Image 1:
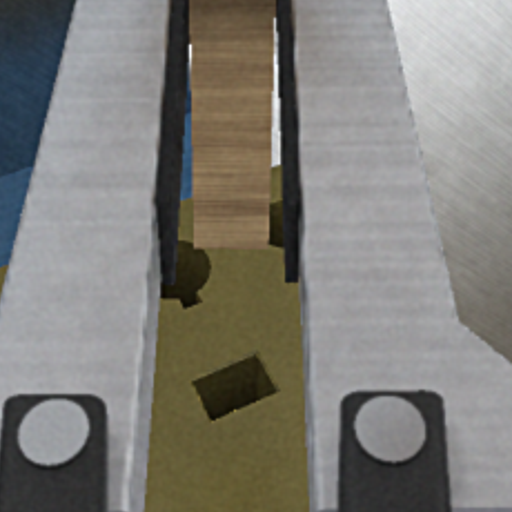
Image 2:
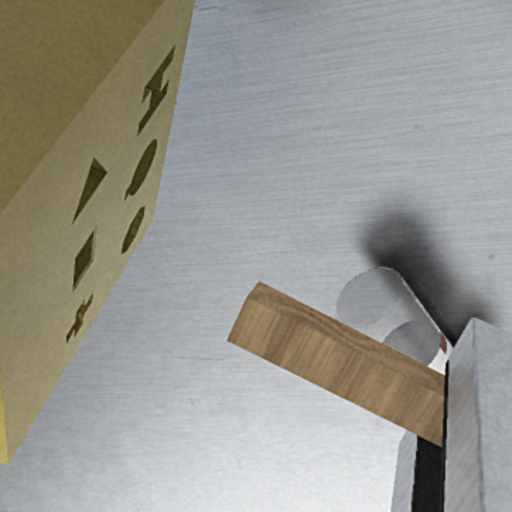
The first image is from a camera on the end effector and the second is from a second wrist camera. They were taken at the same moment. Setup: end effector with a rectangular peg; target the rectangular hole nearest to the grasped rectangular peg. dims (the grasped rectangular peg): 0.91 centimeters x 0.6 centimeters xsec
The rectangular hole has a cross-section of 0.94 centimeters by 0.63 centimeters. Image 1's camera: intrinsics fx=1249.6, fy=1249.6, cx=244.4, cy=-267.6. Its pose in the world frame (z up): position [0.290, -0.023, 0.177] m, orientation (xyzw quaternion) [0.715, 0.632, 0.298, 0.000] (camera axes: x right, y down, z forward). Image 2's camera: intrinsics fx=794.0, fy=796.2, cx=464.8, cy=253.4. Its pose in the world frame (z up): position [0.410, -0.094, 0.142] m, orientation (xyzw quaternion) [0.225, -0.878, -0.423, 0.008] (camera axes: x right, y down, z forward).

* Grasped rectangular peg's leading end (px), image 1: (231, 227)
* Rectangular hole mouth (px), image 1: (234, 384)
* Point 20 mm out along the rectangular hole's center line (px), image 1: (230, 274)
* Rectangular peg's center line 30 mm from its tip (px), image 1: (232, 56)
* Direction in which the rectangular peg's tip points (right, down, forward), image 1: [-0.01, 0.85, 0.53]
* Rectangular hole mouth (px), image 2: (84, 259)
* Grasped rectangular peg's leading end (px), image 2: (242, 310)
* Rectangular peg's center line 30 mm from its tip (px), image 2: (405, 392)
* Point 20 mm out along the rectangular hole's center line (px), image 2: (210, 307)
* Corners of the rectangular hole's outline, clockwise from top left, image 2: (96, 226), (93, 260), (73, 290), (76, 258)
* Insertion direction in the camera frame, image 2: [-0.90, -0.39, -0.20]
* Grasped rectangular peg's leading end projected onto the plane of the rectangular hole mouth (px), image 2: (92, 251)
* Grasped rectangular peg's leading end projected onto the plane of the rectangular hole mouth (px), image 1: (236, 364)
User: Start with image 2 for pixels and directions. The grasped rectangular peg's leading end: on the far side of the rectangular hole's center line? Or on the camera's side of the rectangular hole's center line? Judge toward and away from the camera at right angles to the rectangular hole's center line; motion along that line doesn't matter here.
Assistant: Far side
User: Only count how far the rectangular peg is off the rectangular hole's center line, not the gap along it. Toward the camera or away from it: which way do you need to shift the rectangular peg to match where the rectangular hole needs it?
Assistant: Toward
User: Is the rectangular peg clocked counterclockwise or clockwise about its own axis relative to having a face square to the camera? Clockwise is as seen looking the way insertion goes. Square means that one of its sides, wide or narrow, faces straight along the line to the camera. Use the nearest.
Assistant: Counterclockwise
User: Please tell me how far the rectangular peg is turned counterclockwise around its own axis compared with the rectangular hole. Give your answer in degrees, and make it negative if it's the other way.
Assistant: -25
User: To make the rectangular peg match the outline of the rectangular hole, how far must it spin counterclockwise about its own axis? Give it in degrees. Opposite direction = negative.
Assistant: 25
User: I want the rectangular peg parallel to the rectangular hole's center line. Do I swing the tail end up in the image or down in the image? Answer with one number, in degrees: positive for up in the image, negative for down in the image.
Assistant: 5
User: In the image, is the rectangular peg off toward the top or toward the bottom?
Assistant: Top
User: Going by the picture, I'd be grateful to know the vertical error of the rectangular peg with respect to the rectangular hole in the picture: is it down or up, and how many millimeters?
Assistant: Up, 1.5 mm
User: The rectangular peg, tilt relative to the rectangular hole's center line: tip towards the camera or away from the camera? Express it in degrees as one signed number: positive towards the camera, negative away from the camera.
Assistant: -5
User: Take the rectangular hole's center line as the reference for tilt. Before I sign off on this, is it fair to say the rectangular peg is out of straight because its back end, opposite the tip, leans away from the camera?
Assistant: No
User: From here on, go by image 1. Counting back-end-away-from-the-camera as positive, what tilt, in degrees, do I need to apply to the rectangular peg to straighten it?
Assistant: 7 degrees
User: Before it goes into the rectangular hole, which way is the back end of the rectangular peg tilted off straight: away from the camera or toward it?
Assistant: The back end is tilted 7° toward the camera.
